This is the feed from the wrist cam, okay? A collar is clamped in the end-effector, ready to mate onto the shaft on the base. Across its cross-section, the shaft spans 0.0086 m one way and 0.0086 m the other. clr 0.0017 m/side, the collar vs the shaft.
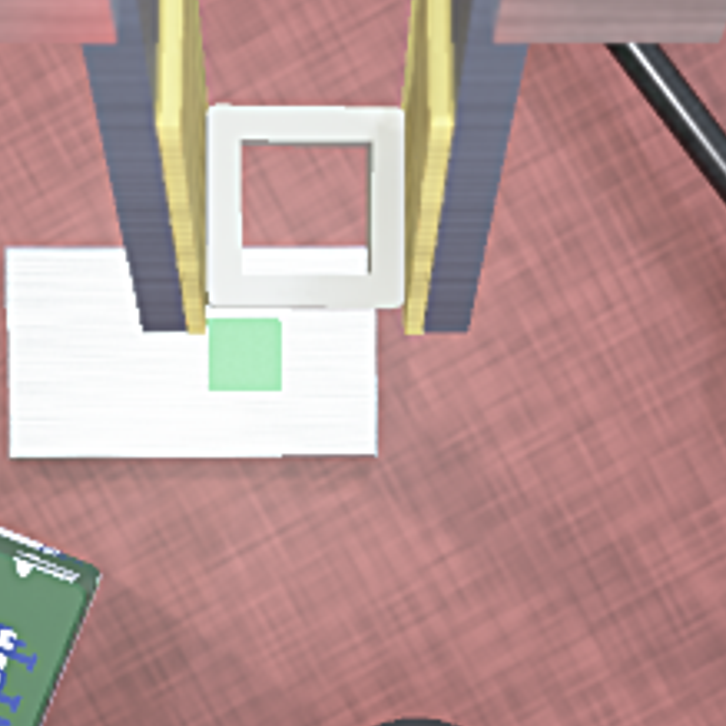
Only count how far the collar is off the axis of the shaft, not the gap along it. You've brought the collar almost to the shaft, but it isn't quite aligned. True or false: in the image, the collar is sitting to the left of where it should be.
False
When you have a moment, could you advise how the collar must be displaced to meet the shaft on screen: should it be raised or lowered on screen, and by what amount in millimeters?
Lowered, 12.8 mm
